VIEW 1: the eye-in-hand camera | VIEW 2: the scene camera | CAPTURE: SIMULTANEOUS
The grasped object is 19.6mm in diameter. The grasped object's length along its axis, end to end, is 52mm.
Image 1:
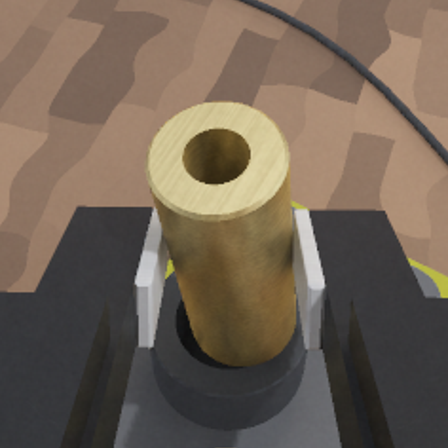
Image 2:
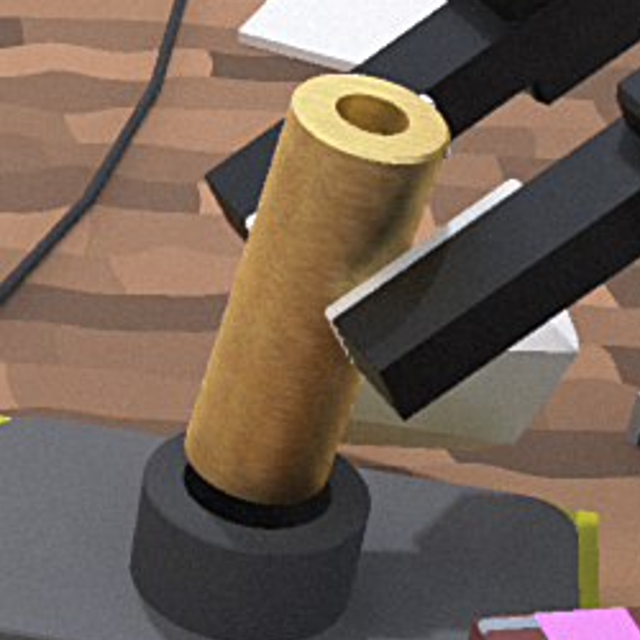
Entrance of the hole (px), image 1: [229, 319]
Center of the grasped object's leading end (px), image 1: [243, 315]
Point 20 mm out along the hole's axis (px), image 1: [229, 262]
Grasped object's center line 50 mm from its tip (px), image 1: [217, 164]
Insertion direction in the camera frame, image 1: [-0.01, 0.64, 0.77]
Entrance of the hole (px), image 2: [257, 485]
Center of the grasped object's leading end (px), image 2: [255, 457]
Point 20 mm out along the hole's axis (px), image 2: [282, 356]
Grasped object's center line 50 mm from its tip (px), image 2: [367, 130]
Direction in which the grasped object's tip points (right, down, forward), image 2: [-0.18, 0.70, 0.69]
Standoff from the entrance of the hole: 3 mm
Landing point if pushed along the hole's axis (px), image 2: [252, 473]
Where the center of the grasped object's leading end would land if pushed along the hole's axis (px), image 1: [243, 322]

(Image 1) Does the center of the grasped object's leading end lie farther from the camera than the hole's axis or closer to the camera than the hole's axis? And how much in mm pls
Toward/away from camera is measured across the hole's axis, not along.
Closer, 1 mm

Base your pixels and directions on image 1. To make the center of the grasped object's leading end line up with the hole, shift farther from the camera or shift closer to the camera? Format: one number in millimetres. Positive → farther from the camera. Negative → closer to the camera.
1

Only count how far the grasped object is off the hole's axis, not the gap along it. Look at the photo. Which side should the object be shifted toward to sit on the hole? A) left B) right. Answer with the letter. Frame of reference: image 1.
A

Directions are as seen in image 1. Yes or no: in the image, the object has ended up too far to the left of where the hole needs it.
No

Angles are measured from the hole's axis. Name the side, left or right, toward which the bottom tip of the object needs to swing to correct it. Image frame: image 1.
left

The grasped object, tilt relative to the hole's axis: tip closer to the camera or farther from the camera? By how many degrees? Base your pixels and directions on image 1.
Farther, 5 degrees
